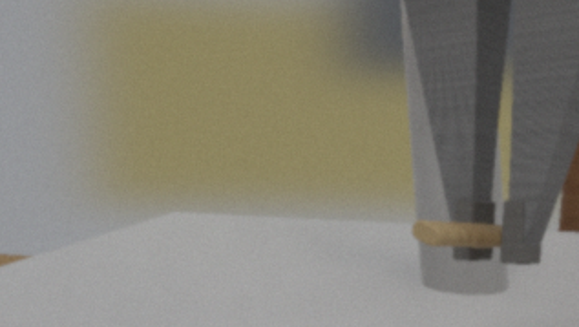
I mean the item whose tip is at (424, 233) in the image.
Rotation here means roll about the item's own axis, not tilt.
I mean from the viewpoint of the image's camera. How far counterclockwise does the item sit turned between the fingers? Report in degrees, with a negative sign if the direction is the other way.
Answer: -19
